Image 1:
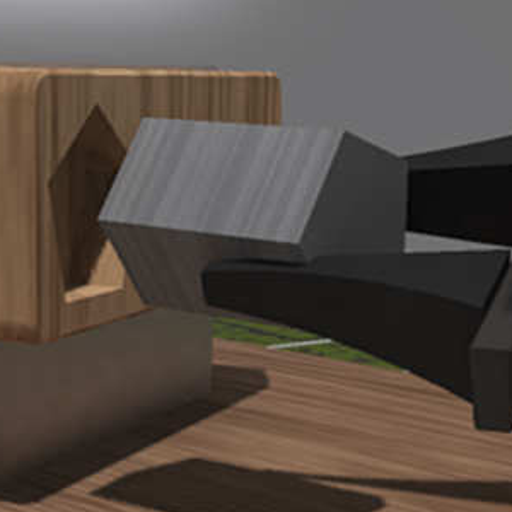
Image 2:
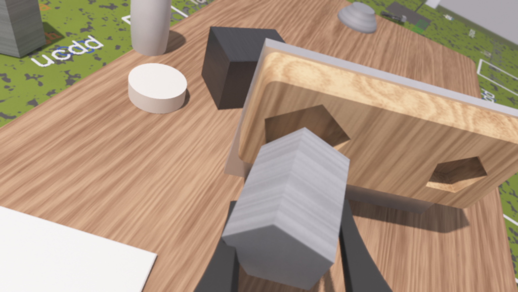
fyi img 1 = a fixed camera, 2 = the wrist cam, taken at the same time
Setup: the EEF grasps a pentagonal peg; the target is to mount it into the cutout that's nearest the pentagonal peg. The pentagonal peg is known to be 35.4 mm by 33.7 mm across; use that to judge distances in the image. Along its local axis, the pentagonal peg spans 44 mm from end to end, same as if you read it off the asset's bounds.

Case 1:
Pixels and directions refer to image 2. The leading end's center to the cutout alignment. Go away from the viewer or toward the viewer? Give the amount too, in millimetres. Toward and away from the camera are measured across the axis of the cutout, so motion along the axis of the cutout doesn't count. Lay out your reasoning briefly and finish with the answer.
Image 2: leading end at (303, 163), cutout at (303, 139)
Image 1: leading end at (163, 209), cutout at (96, 209)
Let g be the gap along the axis, d the offset away from image 2's camera, and s the offset to the right in image 2
s ≈ -0.6 mm
In image 2 it looks 9.6 mm out along the axis: 0.71 g + 0.71 d = 9.6
In image 1 it looks -0.8 mm across the axis (down is positive): 0.87 d - 0.5 s = -0.8
Solving: g = 14.8 mm, d = -1.3 mm
=> Away, 1.3 mm
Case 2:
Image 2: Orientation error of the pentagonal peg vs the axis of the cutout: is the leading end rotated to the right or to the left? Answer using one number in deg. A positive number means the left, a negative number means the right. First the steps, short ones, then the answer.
Leading end at (303, 163)
30 mm back along its center line: (286, 222)
If it were straight, that would be at (308, 228)
The difference has a component of 21.6 px to the left
At about 2.91 px/mm, that's 21.6 / 2.91 = 7.4 mm
Its back end leans asin(7.4 / 30) = 14° that way, so its leading end points to the right
=> -14
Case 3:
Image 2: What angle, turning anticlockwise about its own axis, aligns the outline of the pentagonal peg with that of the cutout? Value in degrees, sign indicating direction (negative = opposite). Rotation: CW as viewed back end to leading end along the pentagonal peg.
-20
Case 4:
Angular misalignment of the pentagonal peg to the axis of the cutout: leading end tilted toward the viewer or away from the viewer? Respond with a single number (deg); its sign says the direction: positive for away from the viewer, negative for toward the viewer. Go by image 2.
5
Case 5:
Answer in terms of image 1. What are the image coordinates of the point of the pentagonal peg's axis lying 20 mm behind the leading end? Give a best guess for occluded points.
(247, 218)
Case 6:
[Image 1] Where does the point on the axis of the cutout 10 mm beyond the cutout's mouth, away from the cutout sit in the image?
(142, 212)
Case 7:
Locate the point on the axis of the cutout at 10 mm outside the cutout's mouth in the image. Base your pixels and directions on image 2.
(304, 156)
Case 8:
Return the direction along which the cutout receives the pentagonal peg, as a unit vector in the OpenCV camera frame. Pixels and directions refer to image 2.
[0.04, -0.72, 0.70]
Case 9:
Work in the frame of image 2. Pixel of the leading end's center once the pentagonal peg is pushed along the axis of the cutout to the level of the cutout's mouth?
(301, 137)
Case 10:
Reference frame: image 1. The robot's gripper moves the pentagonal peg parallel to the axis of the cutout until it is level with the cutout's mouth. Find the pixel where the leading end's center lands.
(93, 205)
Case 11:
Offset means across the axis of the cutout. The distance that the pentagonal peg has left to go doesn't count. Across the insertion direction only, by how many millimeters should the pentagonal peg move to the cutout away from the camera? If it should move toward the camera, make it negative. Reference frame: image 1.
+1.1 mm
